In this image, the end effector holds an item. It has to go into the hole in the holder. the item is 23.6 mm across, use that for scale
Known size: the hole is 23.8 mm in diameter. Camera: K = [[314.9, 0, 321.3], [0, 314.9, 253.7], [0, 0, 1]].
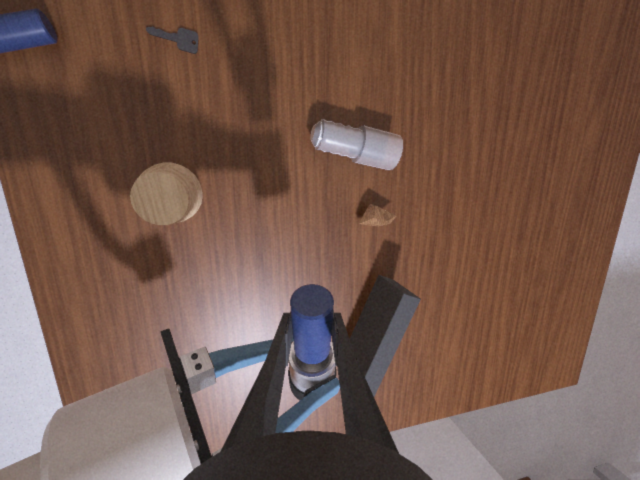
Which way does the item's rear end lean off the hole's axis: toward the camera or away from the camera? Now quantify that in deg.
0°
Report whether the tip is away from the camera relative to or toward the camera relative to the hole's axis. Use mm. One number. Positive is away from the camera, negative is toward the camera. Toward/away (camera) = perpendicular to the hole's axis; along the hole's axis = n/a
0
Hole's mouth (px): [312, 353]
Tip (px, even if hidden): [312, 347]
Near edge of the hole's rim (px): [312, 370]
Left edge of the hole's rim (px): [294, 353]
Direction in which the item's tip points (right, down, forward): [-0.02, 0.69, 0.72]
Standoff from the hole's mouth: 8 mm
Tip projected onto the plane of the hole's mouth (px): [312, 353]
